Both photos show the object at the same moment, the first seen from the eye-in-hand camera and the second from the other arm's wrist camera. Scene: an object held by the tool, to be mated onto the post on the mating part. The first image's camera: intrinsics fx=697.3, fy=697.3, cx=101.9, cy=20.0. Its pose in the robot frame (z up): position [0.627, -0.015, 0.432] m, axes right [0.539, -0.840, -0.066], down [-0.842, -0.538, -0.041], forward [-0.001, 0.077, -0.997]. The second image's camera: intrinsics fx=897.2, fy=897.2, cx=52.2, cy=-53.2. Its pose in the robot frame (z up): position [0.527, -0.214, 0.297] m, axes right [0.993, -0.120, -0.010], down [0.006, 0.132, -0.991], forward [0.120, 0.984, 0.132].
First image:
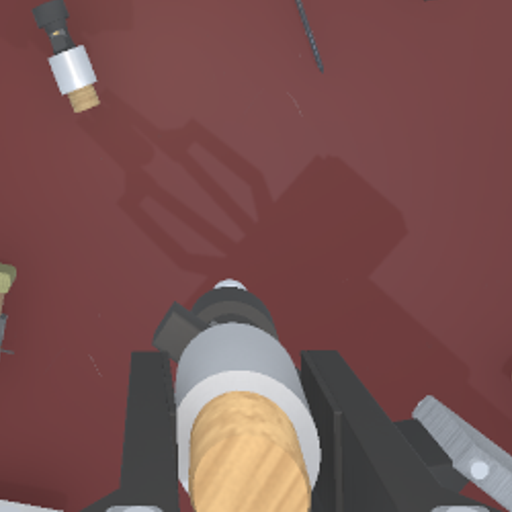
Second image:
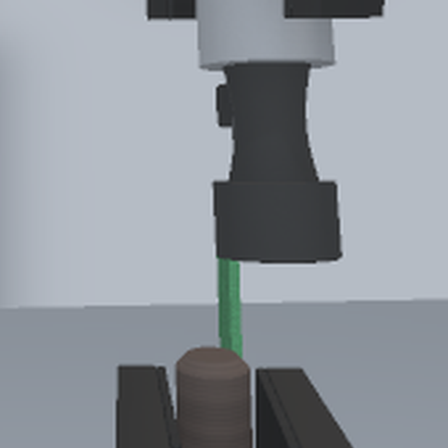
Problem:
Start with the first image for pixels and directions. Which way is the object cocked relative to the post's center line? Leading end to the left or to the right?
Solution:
right

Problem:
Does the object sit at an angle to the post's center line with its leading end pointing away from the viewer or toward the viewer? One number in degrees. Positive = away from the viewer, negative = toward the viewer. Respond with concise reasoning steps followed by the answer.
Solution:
If it were straight, the object would be seen about 22° from end-on
It's seen about 18° from end-on
Its tail end leans 22 - 18 = 4° toward the viewer, so its leading end points away from the viewer
So: 4

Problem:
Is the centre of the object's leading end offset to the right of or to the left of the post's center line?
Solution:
left

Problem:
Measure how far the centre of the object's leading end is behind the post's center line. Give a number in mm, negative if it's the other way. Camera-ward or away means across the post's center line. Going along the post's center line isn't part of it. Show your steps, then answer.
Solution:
The first image: leading end at [230, 331], post at [276, 450]
The second image: leading end at [278, 256], post at [211, 354]
Let g be the gap along the axis, d the offset away from the first image's camera, and s the offset to the right in the first image
s ≈ -2.5 mm
In the first image it looks -24.7 mm out along the axis: 0.49 g + 0.87 d + 0.01 s = -24.7
In the second image it looks 15.0 mm out along the axis: 0.96 g - 0.25 d - 0.12 s = 15.0
Solving: g = 6.9 mm, d = -32.3 mm
So: -32.3
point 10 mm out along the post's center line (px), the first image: [284, 475]
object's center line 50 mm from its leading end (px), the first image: [242, 433]
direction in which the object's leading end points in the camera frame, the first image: [0.14, 0.11, 0.98]
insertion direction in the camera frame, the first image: [0.07, 0.05, 1.00]
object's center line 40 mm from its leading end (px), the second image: [263, 16]
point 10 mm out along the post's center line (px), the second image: [209, 275]
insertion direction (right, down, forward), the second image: [0.01, 0.99, -0.14]
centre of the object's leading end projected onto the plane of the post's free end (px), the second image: [280, 300]
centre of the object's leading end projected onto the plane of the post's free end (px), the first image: [227, 319]

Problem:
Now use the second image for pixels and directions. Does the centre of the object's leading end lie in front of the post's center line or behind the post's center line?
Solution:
behind
